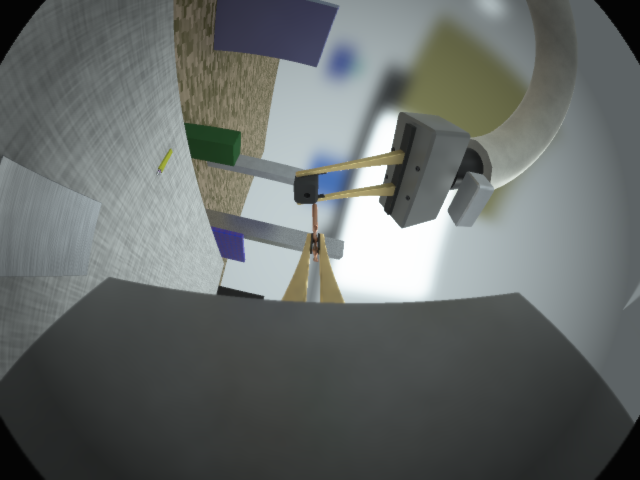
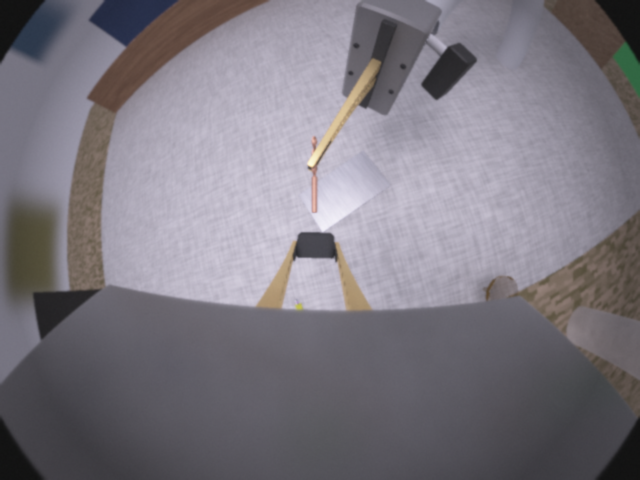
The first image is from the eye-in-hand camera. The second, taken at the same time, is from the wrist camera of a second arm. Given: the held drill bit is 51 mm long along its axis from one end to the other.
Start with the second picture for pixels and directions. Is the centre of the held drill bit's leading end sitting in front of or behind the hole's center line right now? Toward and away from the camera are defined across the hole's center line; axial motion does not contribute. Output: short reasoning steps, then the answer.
The second picture: leading end at (314, 212), hole at (313, 232)
The first picture: leading end at (314, 205), hole at (306, 195)
Let g be the gap along the axis, d the offset away from the second picture's camera, and s the offset to the right in the second picture
s ≈ 0.1 mm
In the second picture it looks 12.5 mm out along the axis: 1.0 g - 0.08 d = 12.5
In the first picture it looks 6.5 mm across the axis (right is positive): -1.0 d - 0.08 s = 6.5
Solving: g = 12.0 mm, d = -6.5 mm
Answer: In front

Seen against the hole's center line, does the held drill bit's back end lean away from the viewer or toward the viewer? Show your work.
Leading end at (314, 212)
50 mm back along its center line: (314, 138)
If it were straight, that would be at (317, 140)
The difference has a component of 1.6 px toward the viewer
At about 0.69 px/mm, that's 1.6 / 0.69 = 2.3 mm
Its back end leans asin(2.3 / 50) = 3° that way, so its leading end points away from the viewer
Answer: Toward

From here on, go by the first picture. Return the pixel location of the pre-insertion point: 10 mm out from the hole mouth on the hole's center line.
(306, 203)

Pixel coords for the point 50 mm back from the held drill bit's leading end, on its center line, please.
(315, 259)

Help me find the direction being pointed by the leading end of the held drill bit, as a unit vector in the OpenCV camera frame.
[-0.03, -0.76, 0.65]

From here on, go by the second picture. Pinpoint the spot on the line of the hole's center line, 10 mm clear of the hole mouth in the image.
(314, 217)

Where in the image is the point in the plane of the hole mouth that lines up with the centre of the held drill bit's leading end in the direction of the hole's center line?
(314, 232)

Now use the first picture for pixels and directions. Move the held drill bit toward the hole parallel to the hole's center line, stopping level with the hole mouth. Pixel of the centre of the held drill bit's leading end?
(315, 195)
